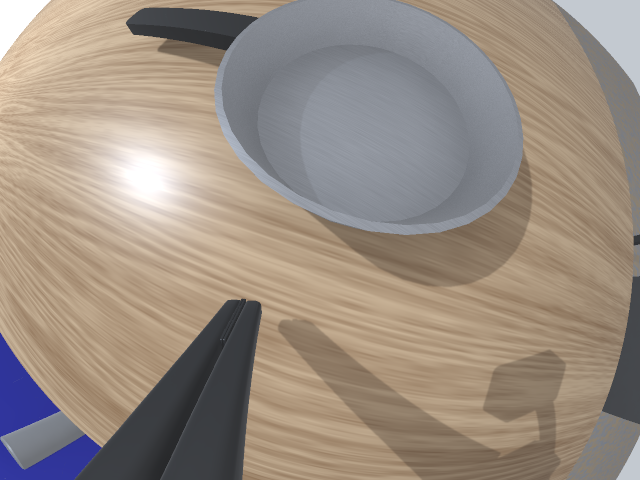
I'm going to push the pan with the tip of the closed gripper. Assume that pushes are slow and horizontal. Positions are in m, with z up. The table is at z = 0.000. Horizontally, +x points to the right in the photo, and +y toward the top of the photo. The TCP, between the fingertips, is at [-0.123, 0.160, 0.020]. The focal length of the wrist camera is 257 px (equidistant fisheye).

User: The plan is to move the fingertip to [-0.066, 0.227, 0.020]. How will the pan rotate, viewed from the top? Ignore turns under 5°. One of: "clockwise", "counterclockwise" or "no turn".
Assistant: counterclockwise
